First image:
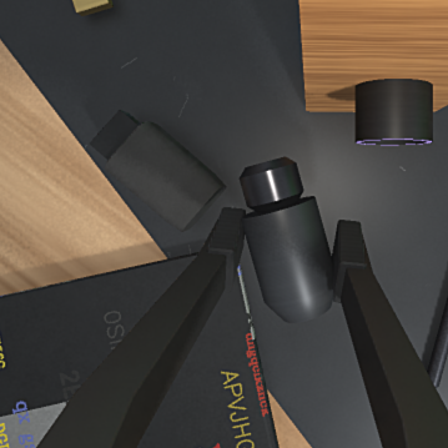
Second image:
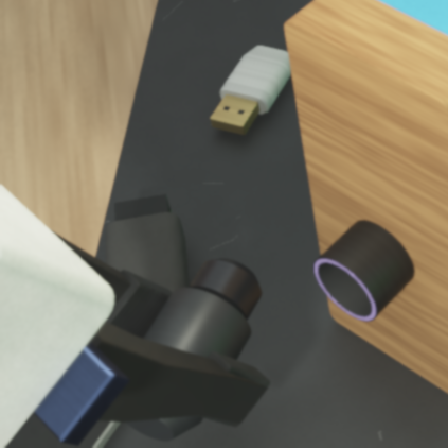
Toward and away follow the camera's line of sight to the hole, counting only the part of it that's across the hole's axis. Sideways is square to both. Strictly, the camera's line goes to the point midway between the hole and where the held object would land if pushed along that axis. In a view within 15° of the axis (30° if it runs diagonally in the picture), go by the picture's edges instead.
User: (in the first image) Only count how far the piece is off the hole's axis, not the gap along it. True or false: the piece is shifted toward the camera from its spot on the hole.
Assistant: False
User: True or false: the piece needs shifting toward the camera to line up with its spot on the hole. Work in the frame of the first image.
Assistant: True
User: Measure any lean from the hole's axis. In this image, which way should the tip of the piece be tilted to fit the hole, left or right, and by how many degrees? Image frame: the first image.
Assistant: Right, 15.4 degrees
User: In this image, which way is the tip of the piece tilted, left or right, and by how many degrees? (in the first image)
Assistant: Left, 15.4 degrees
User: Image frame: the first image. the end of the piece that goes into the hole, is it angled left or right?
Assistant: left
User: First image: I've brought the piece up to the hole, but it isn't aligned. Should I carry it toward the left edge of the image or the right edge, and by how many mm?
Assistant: The right edge, 36.1 mm
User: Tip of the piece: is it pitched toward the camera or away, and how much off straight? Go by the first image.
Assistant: Toward, 3.8°
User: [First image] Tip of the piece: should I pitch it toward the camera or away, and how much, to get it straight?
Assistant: Away, 3.8°
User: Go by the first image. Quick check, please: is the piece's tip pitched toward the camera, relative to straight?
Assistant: Yes
